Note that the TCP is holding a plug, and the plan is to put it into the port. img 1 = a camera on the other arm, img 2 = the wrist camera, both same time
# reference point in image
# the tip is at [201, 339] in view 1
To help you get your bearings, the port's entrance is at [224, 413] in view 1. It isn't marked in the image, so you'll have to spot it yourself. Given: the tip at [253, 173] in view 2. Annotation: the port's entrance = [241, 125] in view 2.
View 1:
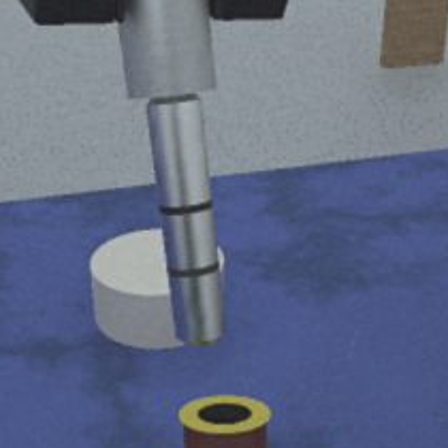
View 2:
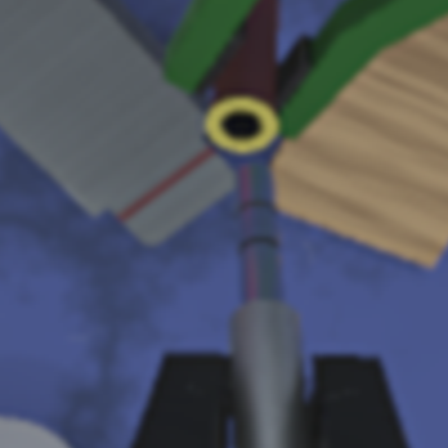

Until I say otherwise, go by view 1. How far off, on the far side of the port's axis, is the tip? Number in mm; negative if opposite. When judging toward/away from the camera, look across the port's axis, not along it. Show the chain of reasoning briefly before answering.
View 1: tip at [201, 339], port at [224, 413]
View 2: tip at [253, 173], port at [241, 125]
Let g be the gap along the axis, d the offset away from view 1's camera, and s the offset to the right in view 1
s ≈ -2.6 mm
In view 1 it looks 9.0 mm out along the axis: 0.92 g + 0.39 d + 0.01 s = 9.0
In view 2 it looks 2.4 mm across the axis (right is positive): -0.41 d - 0.91 s = 2.4
Solving: g = 9.8 mm, d = -0.1 mm
Answer: -0.1
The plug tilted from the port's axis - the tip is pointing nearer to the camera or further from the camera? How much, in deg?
3° further
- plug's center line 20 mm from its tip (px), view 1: [182, 179]
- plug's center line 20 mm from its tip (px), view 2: [260, 269]
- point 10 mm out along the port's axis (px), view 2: [238, 168]
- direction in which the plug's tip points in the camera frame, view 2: [-0.03, -0.73, 0.68]
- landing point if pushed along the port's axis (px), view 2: [256, 130]
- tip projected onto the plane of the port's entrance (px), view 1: [204, 415]
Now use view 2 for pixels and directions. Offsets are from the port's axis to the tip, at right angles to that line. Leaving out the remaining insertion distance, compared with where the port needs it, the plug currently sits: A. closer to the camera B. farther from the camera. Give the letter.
B
